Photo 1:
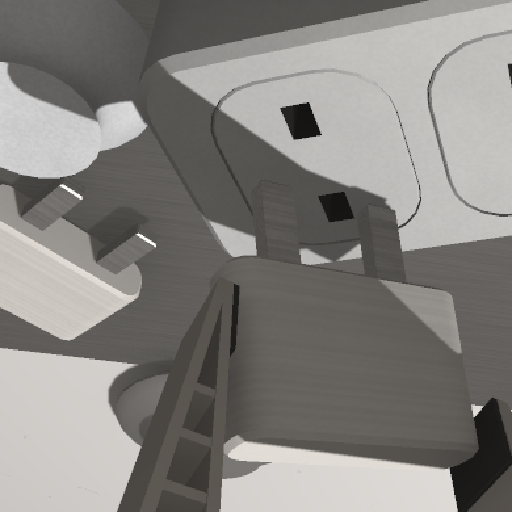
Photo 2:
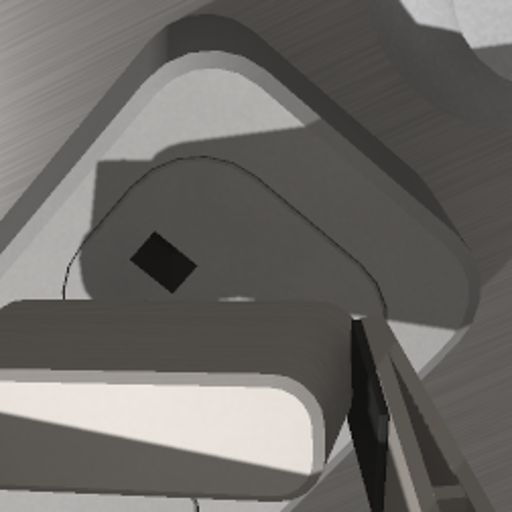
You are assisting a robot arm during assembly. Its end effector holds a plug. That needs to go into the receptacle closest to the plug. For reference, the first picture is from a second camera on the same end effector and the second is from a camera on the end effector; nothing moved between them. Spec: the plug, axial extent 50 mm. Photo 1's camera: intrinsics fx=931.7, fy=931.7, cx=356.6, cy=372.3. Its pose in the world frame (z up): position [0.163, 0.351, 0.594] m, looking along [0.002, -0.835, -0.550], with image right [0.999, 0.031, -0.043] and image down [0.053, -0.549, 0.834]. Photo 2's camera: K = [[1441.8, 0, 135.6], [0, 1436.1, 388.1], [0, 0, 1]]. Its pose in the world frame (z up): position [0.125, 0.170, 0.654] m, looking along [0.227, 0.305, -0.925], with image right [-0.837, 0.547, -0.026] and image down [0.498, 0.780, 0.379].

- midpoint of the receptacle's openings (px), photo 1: (319, 166)
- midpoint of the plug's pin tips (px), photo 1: (325, 199)
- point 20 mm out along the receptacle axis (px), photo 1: (312, 249)
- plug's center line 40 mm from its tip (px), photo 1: (350, 401)
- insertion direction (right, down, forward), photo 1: [0.04, -0.83, 0.55]
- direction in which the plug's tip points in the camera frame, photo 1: [-0.12, -0.92, 0.37]
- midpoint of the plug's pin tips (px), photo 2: (206, 313)
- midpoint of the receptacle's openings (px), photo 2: (225, 312)
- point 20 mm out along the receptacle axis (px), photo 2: (230, 365)
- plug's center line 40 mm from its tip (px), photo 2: (121, 407)
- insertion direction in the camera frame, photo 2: [0.03, -0.38, 0.93]
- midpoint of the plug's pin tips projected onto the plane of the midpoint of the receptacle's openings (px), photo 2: (205, 300)
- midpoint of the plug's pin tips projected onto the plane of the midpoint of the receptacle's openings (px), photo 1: (327, 178)
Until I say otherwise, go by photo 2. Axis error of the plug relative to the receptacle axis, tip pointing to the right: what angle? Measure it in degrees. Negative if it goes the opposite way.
13.8
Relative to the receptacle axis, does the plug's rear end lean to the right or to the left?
left
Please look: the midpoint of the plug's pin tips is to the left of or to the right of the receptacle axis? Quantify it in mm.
left, 2.6 mm
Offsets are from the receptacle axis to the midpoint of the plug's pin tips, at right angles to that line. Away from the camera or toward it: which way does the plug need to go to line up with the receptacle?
away
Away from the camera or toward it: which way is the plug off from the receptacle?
toward
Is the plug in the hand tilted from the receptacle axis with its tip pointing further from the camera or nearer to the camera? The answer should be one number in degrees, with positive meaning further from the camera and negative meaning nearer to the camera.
5.4
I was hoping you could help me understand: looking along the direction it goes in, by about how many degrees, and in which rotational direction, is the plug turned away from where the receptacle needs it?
44.1° counterclockwise
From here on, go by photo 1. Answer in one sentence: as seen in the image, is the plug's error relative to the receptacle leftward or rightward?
Its error is rightward.
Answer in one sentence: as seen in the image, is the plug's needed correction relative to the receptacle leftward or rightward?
Its needed correction is leftward.
